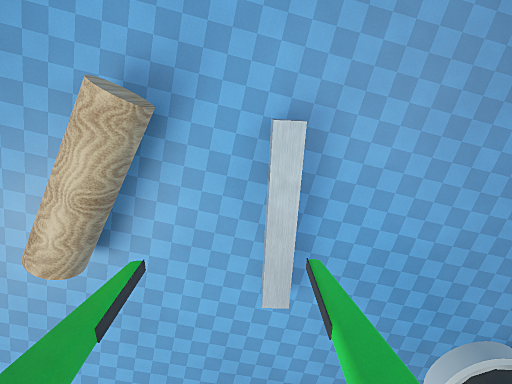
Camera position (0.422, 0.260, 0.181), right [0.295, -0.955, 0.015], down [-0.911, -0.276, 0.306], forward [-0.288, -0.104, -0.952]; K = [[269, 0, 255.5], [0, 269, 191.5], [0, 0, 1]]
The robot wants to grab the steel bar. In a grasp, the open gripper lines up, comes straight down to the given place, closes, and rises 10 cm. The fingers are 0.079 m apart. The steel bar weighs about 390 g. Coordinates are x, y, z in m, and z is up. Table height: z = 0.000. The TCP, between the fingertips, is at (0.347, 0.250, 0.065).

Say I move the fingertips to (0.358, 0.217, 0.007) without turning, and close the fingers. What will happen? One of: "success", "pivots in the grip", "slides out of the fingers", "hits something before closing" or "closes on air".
success
